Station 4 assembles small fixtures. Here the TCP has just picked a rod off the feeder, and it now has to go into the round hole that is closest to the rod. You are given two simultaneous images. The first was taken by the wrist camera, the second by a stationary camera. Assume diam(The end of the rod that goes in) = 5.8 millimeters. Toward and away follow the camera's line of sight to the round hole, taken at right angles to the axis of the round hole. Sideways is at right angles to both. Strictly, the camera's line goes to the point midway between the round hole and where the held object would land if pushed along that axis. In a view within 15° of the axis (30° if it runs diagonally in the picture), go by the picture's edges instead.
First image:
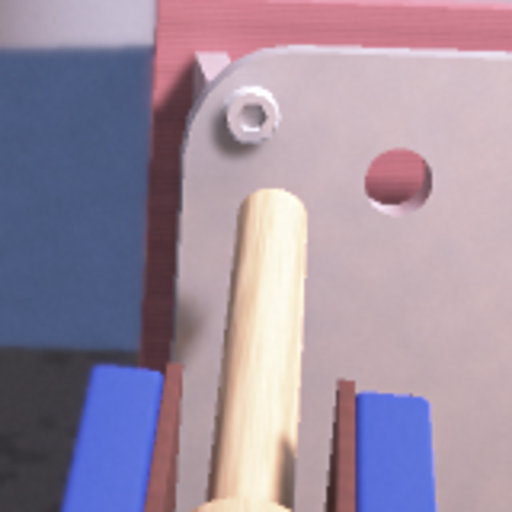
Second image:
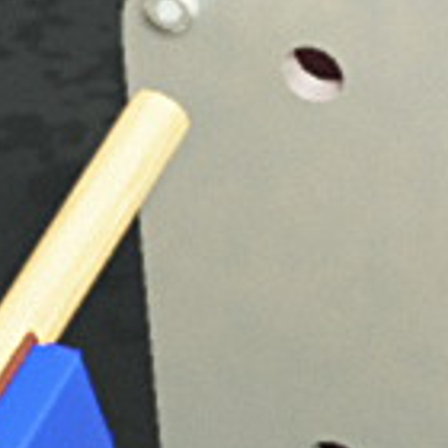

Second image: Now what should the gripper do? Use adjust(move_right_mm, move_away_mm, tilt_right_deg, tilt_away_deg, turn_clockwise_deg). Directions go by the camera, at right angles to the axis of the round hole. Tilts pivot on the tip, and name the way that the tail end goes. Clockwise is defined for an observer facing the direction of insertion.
adjust(9.9, -7.0, -1, -19, 0)
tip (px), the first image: (272, 218)
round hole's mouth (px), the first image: (398, 182)
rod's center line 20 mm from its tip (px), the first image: (260, 372)
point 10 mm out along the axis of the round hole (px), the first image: (423, 215)
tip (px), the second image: (160, 113)
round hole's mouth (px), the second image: (312, 73)
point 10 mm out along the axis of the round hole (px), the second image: (276, 133)
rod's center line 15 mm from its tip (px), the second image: (83, 235)
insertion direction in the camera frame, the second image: [0.38, -0.54, 0.75]
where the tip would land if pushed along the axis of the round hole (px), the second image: (191, 65)
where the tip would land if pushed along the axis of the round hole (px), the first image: (260, 192)
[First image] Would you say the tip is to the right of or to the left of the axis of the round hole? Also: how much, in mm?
11 mm left
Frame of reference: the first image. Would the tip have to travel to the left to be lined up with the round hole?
no
